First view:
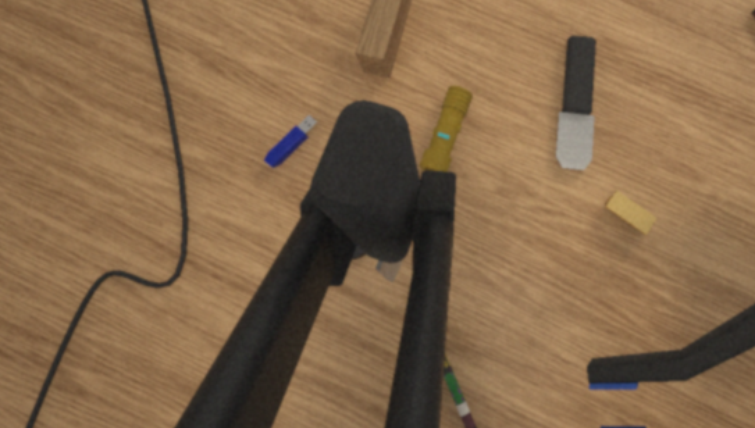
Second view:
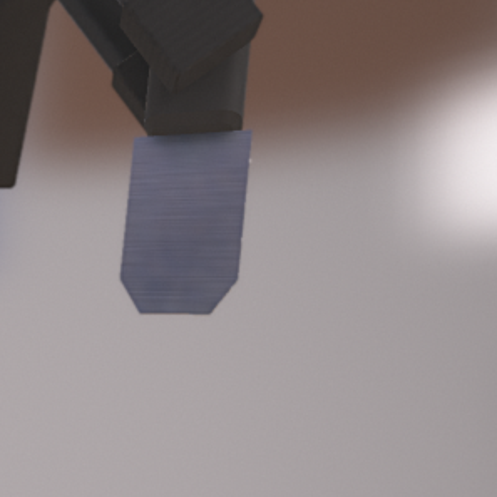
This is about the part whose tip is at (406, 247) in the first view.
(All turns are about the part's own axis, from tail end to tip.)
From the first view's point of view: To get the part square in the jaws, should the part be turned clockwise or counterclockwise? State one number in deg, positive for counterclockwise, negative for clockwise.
15
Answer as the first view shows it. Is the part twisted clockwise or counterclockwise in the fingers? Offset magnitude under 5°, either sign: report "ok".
Clockwise
